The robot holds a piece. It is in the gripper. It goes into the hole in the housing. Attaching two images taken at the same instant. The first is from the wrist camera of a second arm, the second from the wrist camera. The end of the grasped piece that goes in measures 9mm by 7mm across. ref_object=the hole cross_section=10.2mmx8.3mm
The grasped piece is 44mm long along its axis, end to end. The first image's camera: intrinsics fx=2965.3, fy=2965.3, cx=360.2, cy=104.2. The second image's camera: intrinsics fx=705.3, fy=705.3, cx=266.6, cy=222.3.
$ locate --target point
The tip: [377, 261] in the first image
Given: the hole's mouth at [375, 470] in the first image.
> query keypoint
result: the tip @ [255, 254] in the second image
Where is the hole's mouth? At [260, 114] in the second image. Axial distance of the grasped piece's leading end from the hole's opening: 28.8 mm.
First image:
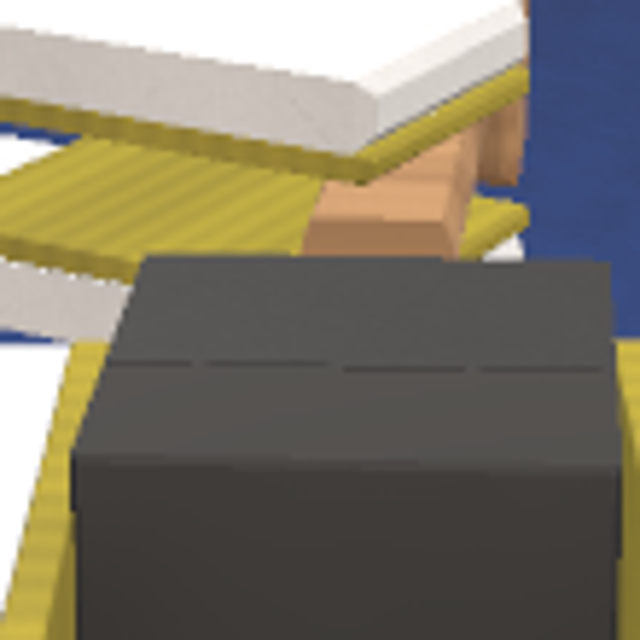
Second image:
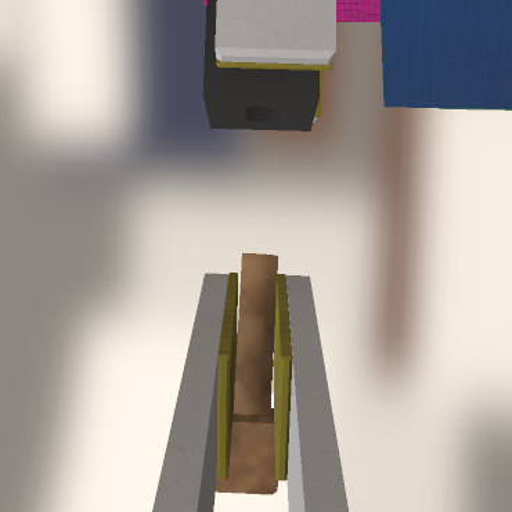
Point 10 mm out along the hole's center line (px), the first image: [386, 391]
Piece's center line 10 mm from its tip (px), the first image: [394, 201]
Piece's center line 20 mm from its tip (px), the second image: [249, 358]
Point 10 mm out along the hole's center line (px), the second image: [259, 162]
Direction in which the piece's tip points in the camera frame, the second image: [0.05, -0.99, 0.10]
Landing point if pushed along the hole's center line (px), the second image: [259, 112]
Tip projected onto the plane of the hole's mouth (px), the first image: [346, 464]

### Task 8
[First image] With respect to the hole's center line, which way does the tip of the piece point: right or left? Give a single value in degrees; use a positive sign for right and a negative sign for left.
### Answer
-3

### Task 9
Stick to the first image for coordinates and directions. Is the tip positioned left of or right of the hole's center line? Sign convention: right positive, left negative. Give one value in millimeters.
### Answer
-1.4

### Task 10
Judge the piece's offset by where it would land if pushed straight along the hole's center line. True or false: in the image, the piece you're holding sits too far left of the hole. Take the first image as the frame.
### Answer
True

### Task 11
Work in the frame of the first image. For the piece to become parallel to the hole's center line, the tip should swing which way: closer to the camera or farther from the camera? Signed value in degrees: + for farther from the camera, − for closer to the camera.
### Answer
-2
